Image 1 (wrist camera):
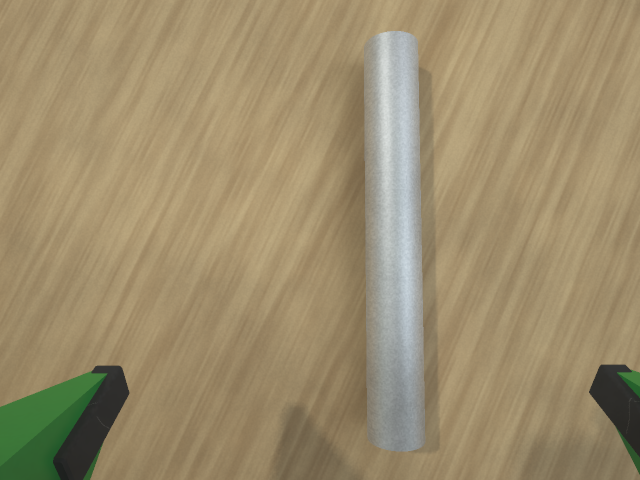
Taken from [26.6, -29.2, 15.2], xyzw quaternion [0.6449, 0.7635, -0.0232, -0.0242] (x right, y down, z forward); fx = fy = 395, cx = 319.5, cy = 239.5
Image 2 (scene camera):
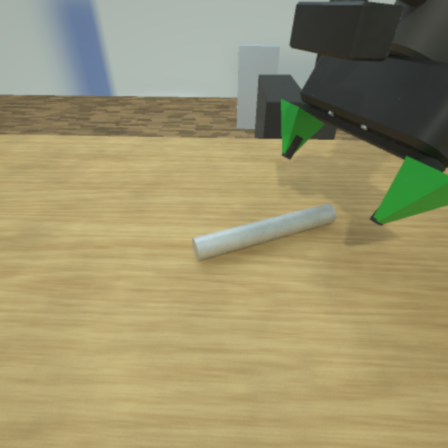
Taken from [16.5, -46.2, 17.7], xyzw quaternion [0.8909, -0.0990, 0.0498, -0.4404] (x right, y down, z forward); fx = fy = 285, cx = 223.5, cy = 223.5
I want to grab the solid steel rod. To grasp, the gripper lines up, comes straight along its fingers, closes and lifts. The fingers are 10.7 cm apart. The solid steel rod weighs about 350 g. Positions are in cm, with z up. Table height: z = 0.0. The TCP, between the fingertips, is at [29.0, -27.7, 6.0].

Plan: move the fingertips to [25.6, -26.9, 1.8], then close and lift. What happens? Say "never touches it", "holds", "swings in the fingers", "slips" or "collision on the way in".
slips
